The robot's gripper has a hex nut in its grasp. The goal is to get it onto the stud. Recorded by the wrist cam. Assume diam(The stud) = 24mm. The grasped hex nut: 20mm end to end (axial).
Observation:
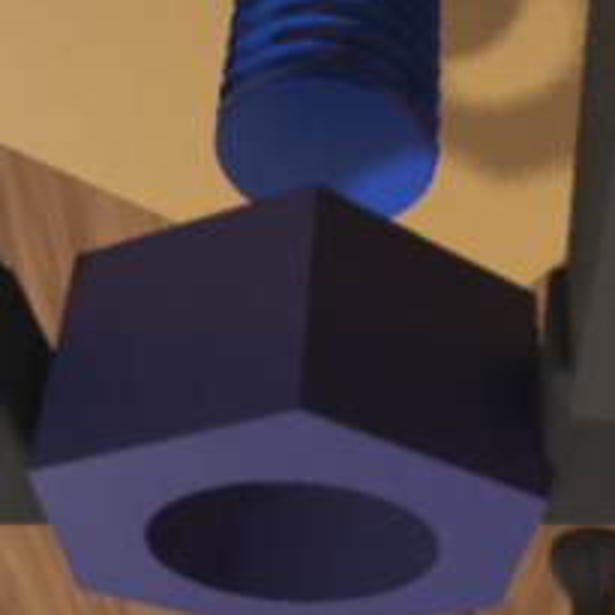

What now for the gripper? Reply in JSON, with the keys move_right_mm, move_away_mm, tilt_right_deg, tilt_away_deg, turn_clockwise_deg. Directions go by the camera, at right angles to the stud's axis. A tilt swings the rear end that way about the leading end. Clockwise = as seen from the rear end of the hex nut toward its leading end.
{"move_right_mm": 0.0, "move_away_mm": 0.0, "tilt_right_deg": -1, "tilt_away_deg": 0, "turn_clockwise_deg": 0}
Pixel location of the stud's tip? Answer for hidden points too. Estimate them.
[326, 160]
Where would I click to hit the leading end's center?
[309, 347]
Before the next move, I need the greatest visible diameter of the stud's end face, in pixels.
212 px
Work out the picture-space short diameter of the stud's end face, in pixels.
150 px
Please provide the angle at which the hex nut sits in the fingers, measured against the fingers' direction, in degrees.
95 degrees
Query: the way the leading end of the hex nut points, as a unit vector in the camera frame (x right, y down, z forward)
[-0.01, -0.86, 0.51]
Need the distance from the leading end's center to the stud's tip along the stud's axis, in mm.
23.5 mm
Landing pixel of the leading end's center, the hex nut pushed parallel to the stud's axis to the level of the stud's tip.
[325, 160]
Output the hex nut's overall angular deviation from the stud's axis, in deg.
1 degree
